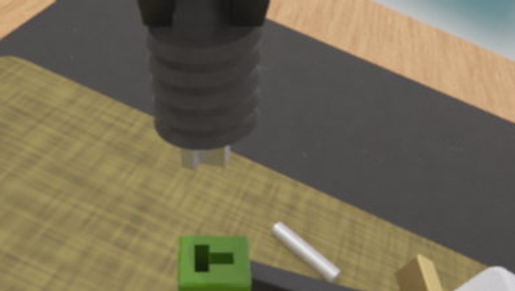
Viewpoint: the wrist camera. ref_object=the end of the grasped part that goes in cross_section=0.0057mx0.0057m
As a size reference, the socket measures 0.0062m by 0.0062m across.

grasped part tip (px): (208, 160)
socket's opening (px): (214, 258)
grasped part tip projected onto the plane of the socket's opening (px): (206, 242)
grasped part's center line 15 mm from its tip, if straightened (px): (209, 56)
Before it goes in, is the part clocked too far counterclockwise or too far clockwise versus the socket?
clockwise
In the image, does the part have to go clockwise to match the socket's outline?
No.
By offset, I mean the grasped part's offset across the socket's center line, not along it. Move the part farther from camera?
No
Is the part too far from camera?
Yes
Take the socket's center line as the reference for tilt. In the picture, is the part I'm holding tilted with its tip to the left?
No
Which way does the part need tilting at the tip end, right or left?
Left
